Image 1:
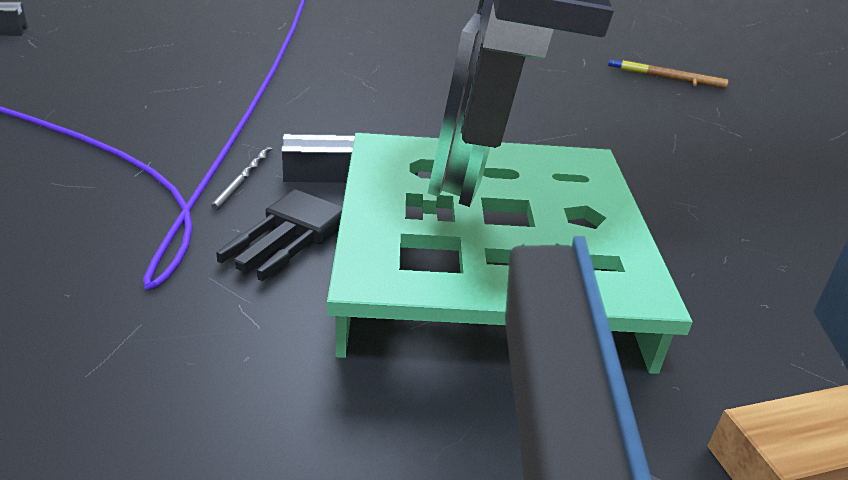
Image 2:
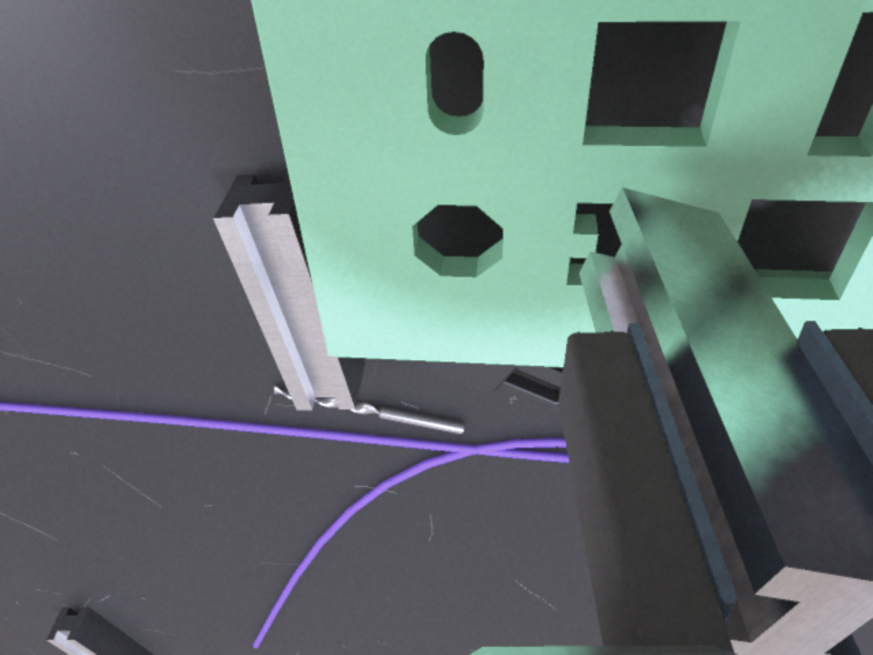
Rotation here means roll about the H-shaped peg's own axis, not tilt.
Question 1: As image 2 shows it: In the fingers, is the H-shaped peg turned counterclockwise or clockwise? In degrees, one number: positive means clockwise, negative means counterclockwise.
17
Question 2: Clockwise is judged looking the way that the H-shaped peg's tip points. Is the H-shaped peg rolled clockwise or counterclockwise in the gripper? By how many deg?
clockwise, 17°
